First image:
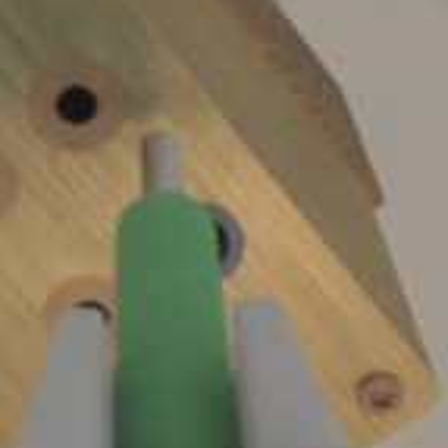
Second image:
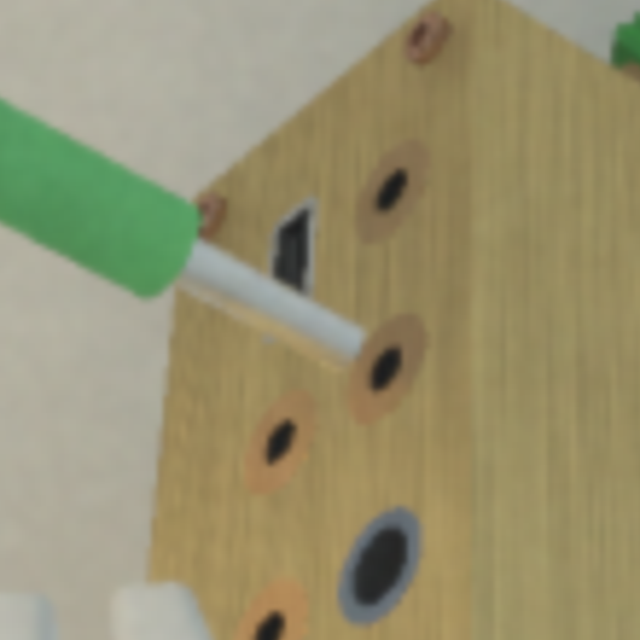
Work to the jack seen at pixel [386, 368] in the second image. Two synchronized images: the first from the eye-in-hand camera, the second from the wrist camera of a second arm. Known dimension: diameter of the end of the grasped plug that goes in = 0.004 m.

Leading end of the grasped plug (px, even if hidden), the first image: [160, 147]
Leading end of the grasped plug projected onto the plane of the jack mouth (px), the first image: [157, 115]
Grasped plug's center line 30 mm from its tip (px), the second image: [36, 180]
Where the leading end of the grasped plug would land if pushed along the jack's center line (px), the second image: [430, 393]
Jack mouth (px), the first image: [77, 105]
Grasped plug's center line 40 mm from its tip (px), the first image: [173, 382]
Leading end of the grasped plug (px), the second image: [352, 351]
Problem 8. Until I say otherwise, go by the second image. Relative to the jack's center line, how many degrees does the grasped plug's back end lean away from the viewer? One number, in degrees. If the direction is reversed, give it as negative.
0.2
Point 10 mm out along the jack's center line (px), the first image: [74, 145]
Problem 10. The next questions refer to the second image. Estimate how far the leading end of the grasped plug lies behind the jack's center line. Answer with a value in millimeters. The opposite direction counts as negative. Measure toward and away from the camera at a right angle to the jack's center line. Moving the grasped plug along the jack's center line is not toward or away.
-8.0
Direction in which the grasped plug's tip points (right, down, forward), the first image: [0.00, -0.41, 0.91]
